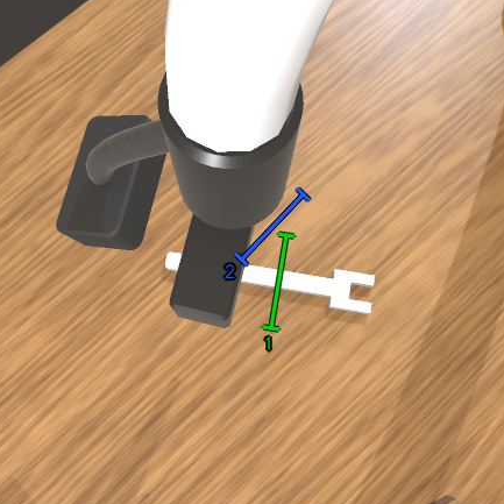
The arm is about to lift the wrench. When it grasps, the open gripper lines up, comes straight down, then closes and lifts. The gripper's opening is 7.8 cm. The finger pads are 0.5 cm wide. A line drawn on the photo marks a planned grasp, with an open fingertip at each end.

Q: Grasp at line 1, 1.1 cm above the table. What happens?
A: The fingers miss it, and close on air.
